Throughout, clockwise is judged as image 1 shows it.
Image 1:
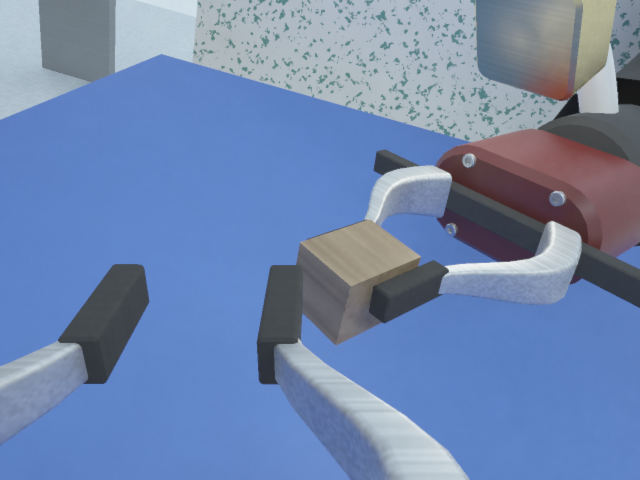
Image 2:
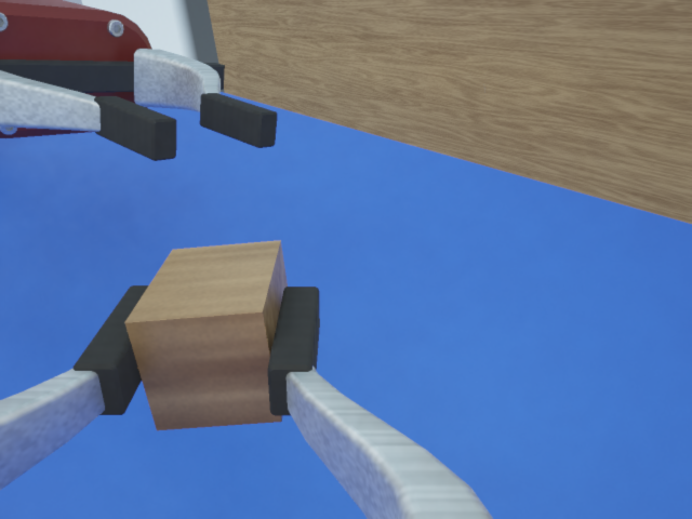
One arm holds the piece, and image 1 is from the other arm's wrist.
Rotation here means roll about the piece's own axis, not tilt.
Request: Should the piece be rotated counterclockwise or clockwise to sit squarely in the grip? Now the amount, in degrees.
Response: Counterclockwise, 5 degrees
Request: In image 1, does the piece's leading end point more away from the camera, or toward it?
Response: Toward
